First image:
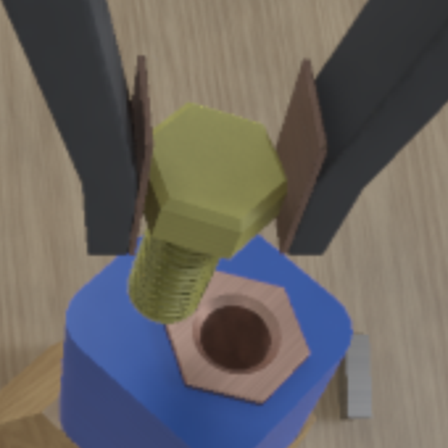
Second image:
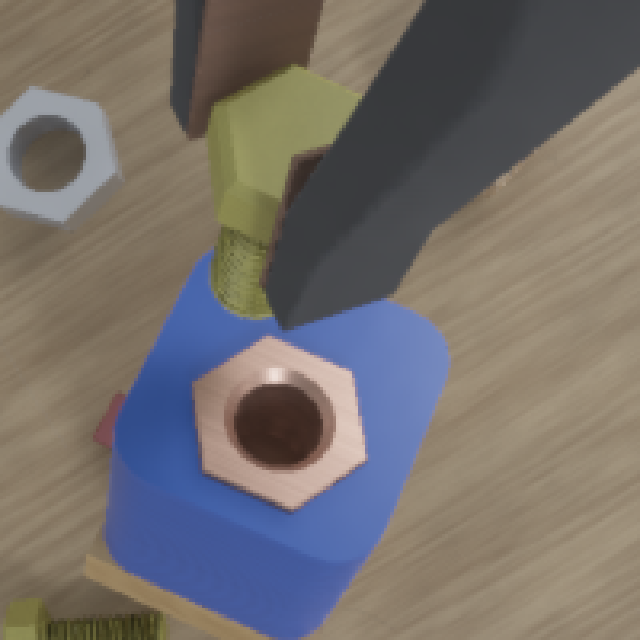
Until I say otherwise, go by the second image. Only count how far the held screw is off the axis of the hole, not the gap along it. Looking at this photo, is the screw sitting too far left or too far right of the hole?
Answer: It's sitting too far left.
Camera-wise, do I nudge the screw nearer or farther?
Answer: nearer
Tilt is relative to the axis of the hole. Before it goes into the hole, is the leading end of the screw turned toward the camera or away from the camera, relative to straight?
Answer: away
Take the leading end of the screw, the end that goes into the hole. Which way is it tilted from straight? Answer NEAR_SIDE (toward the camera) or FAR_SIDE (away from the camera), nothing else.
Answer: FAR_SIDE
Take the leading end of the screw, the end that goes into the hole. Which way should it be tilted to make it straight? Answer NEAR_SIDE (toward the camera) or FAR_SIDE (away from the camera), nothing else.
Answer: NEAR_SIDE
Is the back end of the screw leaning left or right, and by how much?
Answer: Right, 3°
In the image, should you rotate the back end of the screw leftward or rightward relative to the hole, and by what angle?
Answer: Leftward, 3°
